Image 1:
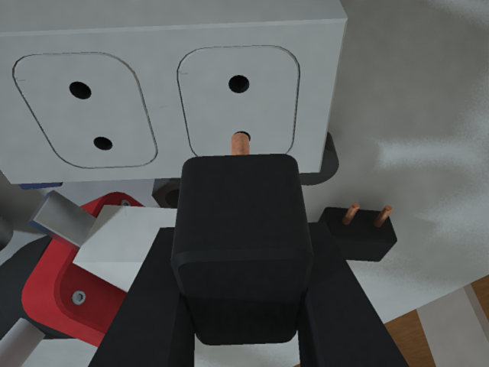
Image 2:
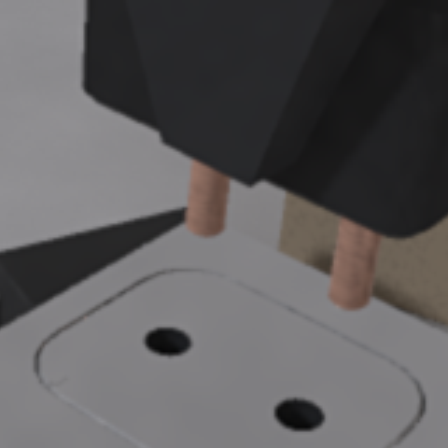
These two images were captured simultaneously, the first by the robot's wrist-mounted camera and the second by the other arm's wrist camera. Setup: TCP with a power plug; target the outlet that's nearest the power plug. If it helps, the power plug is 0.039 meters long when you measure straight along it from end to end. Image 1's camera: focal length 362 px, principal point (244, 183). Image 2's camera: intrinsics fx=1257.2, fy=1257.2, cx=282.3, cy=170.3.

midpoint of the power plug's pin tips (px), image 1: (241, 165)
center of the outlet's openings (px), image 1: (240, 113)
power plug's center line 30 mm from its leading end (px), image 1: (243, 269)
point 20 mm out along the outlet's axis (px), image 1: (241, 162)
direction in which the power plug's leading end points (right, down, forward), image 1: [-0.03, -0.75, 0.67]
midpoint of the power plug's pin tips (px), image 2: (274, 263)
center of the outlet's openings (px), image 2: (231, 377)
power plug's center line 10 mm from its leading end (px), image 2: (285, 182)
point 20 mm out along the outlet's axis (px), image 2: (250, 229)
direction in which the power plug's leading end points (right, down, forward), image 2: [-0.12, 0.87, 0.48]
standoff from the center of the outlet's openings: 17.5 mm
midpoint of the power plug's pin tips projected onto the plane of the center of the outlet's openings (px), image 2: (256, 392)
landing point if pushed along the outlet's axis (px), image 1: (239, 123)
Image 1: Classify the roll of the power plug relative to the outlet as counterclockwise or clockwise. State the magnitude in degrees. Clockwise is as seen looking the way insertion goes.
0°
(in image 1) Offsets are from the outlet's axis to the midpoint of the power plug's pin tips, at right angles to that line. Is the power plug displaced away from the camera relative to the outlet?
Yes
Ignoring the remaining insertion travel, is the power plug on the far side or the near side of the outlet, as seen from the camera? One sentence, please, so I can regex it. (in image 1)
It is on the far side.
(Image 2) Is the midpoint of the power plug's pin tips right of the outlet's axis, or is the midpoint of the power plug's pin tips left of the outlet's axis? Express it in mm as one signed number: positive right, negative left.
+3.0
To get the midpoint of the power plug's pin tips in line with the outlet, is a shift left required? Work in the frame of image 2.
yes
